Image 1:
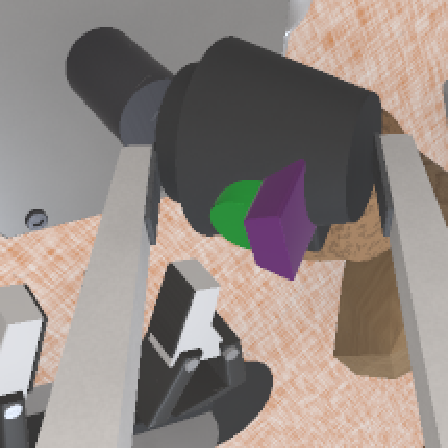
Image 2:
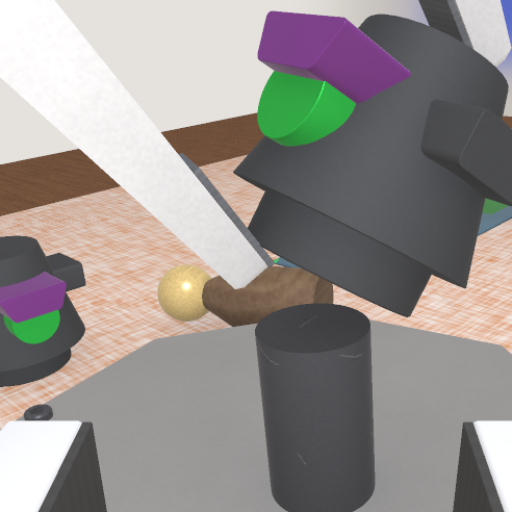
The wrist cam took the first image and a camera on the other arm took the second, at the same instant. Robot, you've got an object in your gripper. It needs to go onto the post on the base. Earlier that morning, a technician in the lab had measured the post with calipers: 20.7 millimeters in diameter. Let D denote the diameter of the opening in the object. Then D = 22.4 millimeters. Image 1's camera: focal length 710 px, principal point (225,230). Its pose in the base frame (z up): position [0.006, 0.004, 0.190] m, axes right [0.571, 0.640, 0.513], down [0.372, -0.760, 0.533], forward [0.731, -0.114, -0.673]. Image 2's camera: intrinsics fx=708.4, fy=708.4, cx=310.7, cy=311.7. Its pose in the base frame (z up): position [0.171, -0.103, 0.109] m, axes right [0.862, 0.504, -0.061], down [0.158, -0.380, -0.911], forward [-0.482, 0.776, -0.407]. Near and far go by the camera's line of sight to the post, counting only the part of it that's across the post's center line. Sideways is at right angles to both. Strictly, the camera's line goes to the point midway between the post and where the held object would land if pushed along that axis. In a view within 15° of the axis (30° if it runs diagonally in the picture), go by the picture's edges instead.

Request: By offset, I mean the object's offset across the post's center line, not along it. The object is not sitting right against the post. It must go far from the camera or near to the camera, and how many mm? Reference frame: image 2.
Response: Near to the camera, by 0.9 mm.
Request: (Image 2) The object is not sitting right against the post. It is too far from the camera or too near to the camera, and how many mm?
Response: Too far from the camera, by 0.9 mm.
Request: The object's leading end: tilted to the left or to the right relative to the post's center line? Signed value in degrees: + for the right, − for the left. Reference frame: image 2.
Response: -30
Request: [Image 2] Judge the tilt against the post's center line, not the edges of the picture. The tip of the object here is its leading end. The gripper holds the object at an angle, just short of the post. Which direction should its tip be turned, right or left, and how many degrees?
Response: Right, 30 degrees
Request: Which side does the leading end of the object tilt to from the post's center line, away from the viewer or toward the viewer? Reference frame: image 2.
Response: Toward
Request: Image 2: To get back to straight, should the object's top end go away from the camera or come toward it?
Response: Toward
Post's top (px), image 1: (159,120)
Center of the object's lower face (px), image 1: (190,133)
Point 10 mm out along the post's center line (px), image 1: (179,139)
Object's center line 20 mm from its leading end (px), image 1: (270,145)
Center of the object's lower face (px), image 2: (326,276)
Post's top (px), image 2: (312,326)
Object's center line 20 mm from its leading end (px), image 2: (378,172)
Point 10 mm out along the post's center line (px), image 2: (309,274)
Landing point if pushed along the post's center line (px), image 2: (329,323)
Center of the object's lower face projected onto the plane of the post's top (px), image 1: (171,116)
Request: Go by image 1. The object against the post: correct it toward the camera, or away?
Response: toward the camera
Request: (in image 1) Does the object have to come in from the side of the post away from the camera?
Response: Yes
